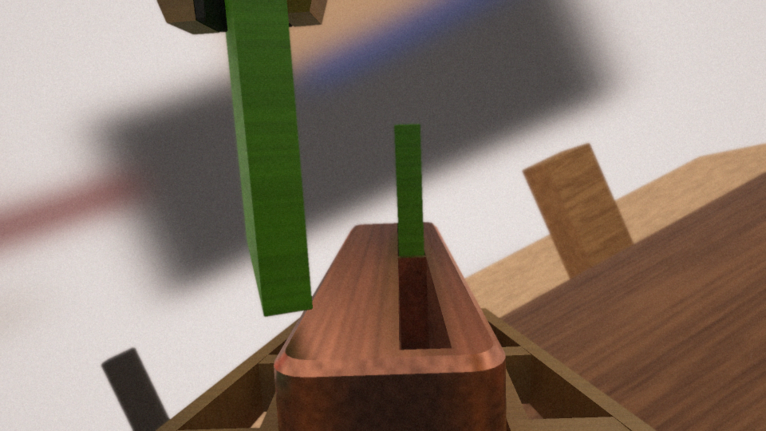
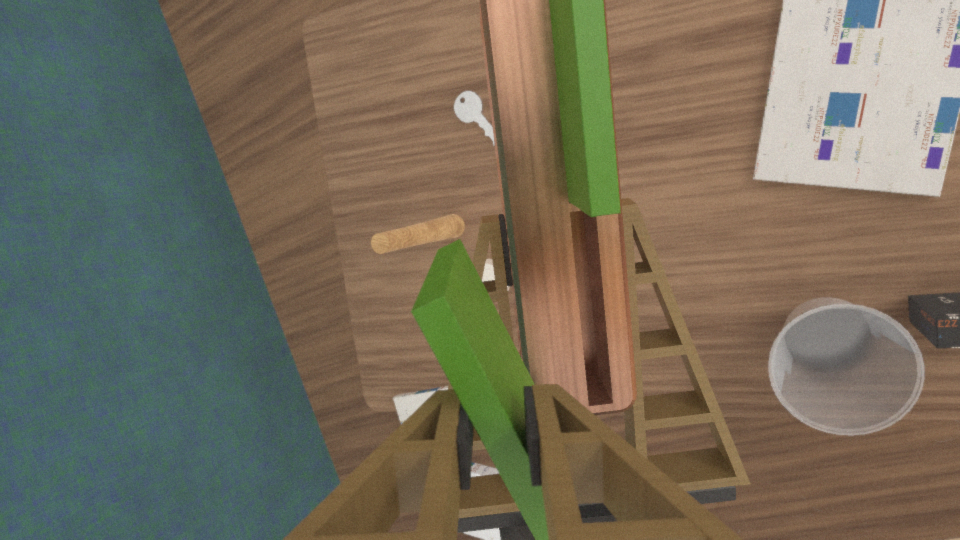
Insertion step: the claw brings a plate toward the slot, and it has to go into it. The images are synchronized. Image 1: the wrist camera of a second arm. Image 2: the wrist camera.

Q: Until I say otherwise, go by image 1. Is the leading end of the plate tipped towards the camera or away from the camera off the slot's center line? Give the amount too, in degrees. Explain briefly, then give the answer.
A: If it were straight, the plate would be seen about 78° from end-on
It's seen about 76° from end-on
Its rear end leans 78 - 76 = 2° towards the camera, so its leading end points away from the camera
Final answer: away, 2°
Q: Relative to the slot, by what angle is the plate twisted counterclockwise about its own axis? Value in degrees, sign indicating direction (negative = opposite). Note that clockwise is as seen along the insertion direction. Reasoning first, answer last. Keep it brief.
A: Across its leading end, its midline runs from (252, 268) to (288, 263)
Matched to the slot, that would run from (253, 267) to (287, 265)
So it's rolled about 19° counterclockwise
Final answer: 19
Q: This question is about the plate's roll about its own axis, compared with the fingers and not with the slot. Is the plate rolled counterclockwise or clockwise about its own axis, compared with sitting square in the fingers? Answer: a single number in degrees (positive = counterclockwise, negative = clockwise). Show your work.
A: Across its leading end, its midline runs from (252, 268) to (288, 263)
Square in the fingers, that would run from (253, 266) to (287, 265)
So it's rolled about 23° counterclockwise
Final answer: 23
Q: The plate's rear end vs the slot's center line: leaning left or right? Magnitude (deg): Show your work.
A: Leading end at (270, 266)
30 mm back along its center line: (254, 102)
If it were straight, that would be at (259, 102)
The difference has a component of 3.5 px left
At about 5.73 px/mm, that's 3.5 / 5.73 = 0.6 mm
Its rear end leans asin(0.6 / 30) = 1° that way, so its leading end points right
Final answer: left, 1°
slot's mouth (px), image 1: (416, 289)
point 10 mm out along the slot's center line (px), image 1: (415, 237)
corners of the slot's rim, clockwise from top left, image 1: (397, 258), (426, 257), (451, 348), (399, 349)
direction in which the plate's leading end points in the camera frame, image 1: [0.06, 0.99, 0.15]
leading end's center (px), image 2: (496, 335)
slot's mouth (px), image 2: (592, 310)
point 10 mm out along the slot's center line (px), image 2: (598, 321)
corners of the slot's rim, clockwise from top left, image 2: (569, 212), (595, 208), (613, 403), (588, 406)
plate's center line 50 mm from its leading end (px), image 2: (498, 423)
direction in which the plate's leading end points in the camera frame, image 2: [0.00, -0.23, 0.97]
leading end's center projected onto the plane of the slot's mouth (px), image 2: (495, 328)
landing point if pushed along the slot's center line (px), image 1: (272, 297)
